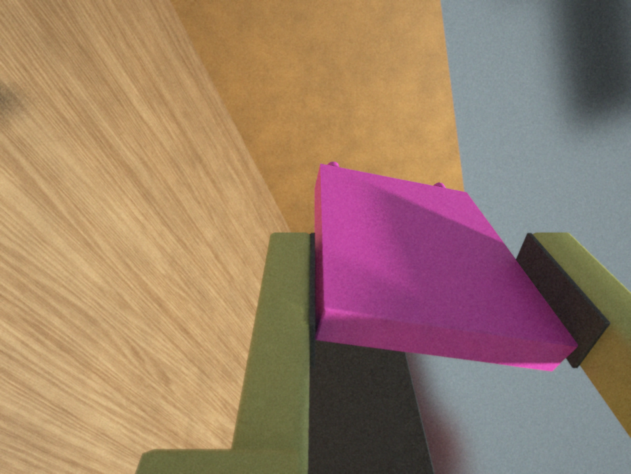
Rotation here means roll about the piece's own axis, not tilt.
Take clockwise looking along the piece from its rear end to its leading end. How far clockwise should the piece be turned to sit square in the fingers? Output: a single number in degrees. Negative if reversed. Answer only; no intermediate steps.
-12
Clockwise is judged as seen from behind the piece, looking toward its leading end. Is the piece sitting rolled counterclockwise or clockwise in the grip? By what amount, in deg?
clockwise, 12 degrees
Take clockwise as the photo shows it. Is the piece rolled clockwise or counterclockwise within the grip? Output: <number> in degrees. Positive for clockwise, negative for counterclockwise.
12
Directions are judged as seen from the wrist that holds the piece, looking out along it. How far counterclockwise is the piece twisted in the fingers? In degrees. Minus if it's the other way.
-12
